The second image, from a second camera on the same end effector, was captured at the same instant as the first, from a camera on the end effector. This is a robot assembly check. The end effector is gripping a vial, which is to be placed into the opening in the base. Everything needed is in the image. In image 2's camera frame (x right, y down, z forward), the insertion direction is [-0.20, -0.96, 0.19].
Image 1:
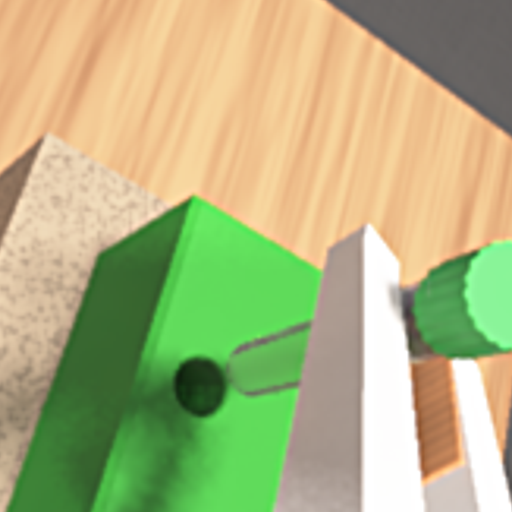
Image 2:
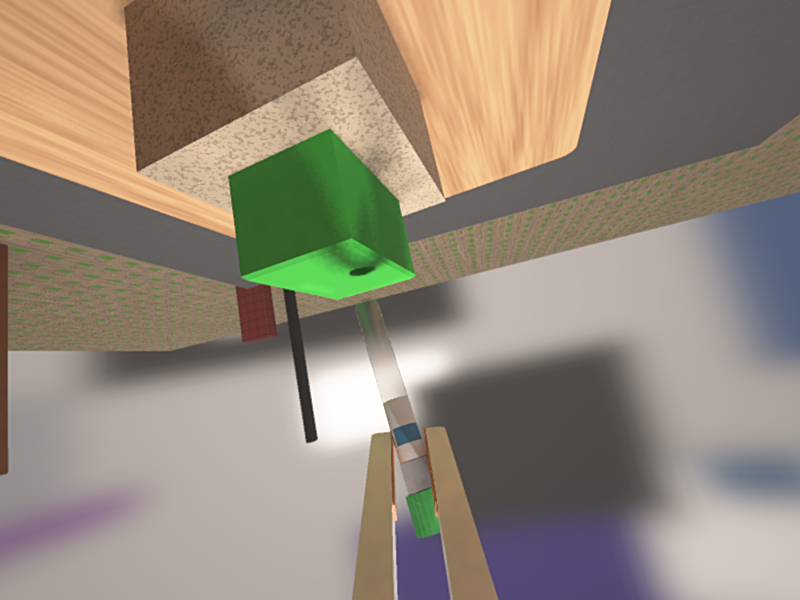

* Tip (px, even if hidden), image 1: (250, 370)
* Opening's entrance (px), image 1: (201, 386)
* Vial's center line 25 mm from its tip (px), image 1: (305, 354)
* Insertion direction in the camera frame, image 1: [-0.58, 0.27, 0.77]
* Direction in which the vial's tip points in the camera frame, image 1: [-0.36, 0.17, 0.92]
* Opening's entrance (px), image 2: (362, 271)
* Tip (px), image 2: (365, 303)
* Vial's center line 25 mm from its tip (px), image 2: (382, 358)
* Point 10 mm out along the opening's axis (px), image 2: (366, 294)
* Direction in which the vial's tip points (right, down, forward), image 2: [-0.29, -0.85, 0.43]
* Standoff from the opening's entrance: 13.4 mm
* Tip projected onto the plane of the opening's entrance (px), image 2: (359, 273)
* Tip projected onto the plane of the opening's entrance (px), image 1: (210, 385)
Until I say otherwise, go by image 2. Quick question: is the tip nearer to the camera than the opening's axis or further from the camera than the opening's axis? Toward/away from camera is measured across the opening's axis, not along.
Further
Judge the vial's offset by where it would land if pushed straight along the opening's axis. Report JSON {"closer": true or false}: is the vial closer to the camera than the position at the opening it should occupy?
{"closer": false}
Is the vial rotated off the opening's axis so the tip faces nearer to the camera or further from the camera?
Further
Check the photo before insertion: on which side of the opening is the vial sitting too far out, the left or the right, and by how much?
The left, 1.2 mm
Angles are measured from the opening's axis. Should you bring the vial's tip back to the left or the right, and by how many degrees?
The right, 5°
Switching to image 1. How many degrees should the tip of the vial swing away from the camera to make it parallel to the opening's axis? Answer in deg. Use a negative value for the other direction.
-16
